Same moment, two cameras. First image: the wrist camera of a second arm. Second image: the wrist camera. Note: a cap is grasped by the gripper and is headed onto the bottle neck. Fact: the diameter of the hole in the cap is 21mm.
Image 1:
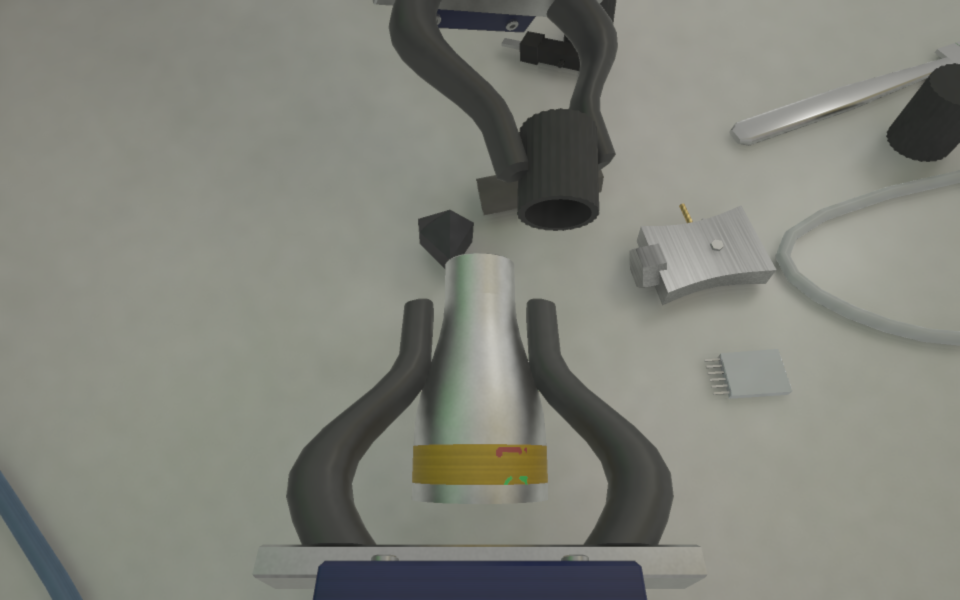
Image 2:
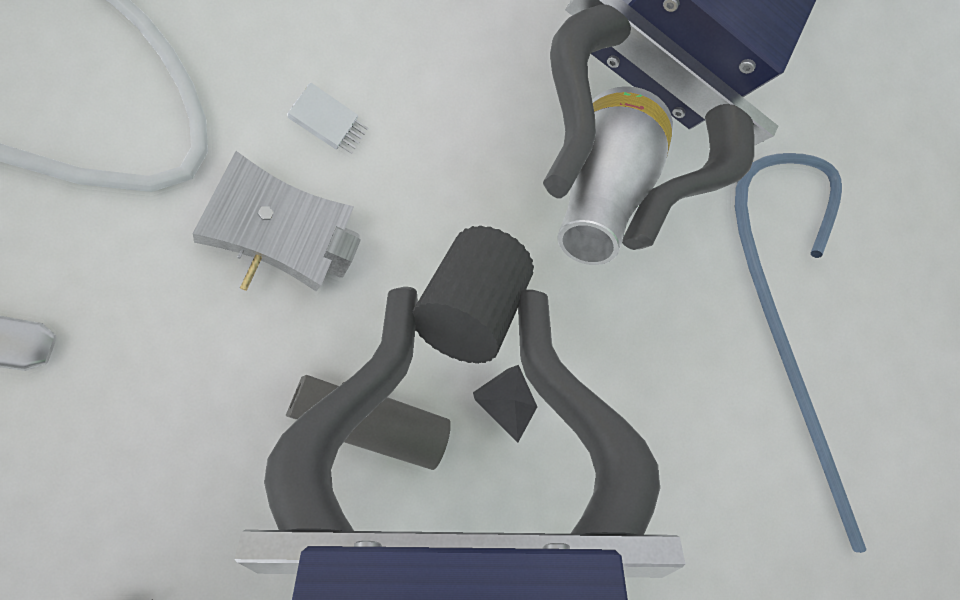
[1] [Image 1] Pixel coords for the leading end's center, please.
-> (557, 214)
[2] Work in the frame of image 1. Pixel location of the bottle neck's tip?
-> (479, 265)
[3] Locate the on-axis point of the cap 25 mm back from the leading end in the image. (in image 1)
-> (557, 145)
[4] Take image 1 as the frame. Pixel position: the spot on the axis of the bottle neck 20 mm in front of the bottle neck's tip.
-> (479, 203)
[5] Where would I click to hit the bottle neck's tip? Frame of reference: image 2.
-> (587, 244)
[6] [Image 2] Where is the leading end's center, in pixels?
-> (493, 258)
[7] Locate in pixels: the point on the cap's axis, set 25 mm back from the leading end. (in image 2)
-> (461, 320)
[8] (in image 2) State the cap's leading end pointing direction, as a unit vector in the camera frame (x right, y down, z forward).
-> [0.37, -0.73, 0.57]
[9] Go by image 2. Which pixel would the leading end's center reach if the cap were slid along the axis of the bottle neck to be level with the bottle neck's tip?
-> (513, 213)
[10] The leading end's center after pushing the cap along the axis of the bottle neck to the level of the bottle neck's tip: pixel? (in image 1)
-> (560, 273)
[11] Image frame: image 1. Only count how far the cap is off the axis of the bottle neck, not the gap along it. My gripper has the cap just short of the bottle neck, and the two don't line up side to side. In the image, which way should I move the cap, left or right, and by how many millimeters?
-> Left, 24.1 mm
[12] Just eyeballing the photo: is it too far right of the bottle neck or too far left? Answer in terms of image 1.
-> It's too far right.
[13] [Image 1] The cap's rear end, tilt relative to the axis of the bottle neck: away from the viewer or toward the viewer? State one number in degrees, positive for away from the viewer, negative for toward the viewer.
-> -1
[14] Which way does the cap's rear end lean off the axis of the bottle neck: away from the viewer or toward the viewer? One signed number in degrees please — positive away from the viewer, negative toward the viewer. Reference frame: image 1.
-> -1
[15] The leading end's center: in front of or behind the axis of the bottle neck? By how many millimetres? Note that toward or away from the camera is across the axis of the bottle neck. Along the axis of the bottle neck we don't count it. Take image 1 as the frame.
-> Behind, 9.2 mm
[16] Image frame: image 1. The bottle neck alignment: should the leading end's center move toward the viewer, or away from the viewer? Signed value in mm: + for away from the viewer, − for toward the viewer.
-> -9.2
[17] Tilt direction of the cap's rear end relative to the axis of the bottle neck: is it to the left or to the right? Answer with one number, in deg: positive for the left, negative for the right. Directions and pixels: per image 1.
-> -2
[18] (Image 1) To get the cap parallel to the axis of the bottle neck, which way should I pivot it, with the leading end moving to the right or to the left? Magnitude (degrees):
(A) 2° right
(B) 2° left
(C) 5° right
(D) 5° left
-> A
